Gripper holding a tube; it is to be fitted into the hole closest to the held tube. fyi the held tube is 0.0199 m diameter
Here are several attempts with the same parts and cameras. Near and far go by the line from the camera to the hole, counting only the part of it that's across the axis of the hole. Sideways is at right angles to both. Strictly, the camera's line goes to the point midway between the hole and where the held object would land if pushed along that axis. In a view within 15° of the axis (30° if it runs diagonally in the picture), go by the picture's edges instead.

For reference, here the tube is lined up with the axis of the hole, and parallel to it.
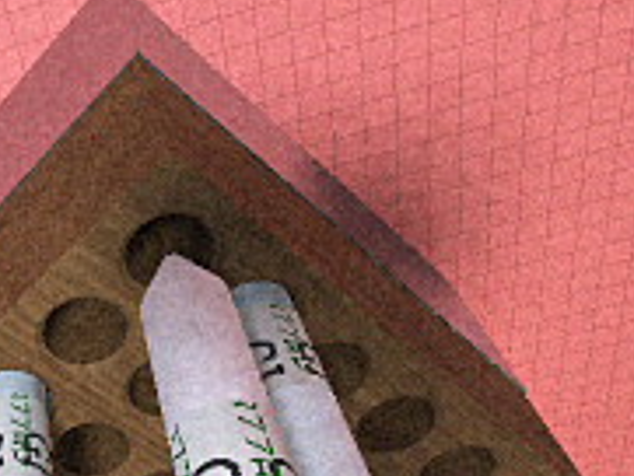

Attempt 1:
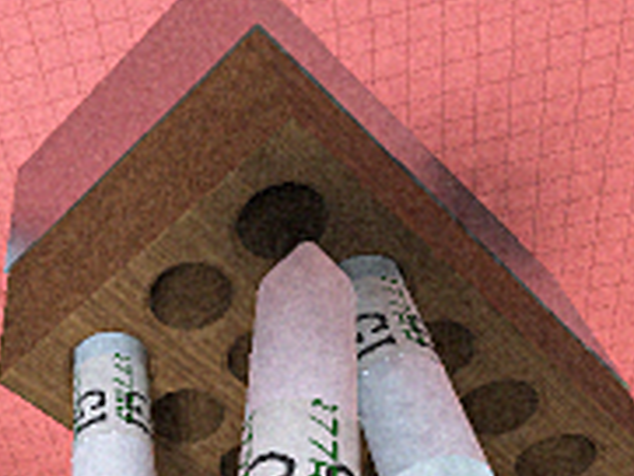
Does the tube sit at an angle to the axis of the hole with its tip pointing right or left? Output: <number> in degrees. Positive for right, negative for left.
+11
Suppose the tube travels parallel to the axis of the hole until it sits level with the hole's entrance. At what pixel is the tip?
(297, 222)

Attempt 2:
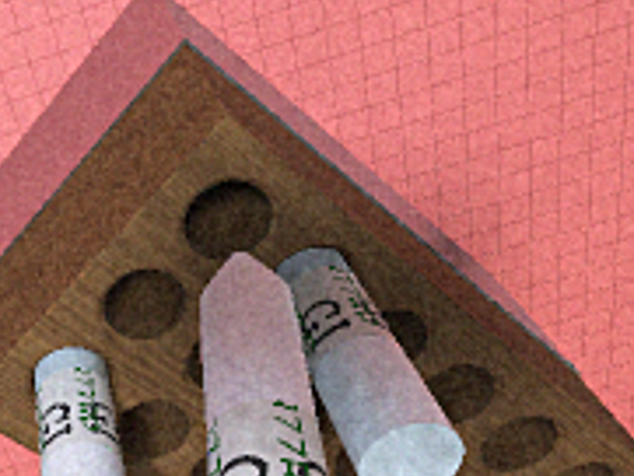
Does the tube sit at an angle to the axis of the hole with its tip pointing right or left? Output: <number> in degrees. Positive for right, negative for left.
+9
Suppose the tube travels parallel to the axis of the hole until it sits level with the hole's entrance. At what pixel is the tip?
(228, 236)

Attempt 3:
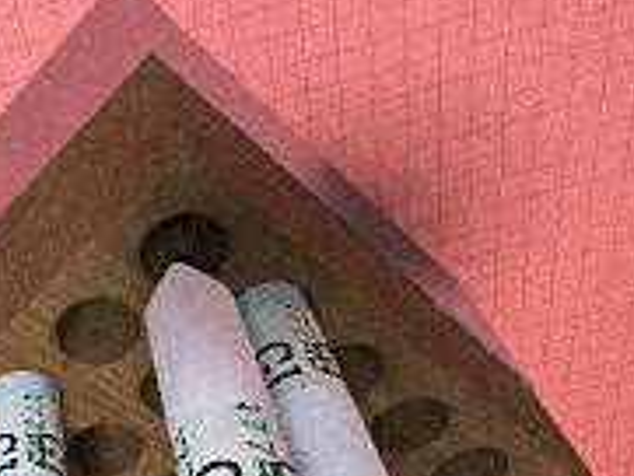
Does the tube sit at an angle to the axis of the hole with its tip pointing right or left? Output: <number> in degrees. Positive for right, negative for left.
0
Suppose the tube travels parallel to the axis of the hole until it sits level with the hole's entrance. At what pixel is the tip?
(177, 267)

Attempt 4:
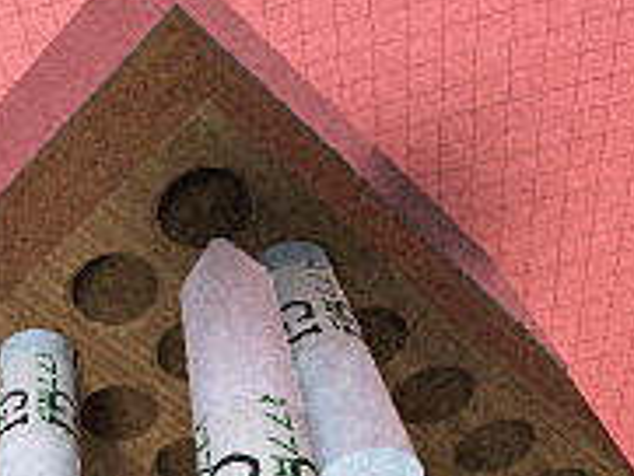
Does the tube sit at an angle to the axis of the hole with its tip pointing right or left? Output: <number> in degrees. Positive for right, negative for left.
+4
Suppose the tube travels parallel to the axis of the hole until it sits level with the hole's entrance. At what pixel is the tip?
(216, 238)
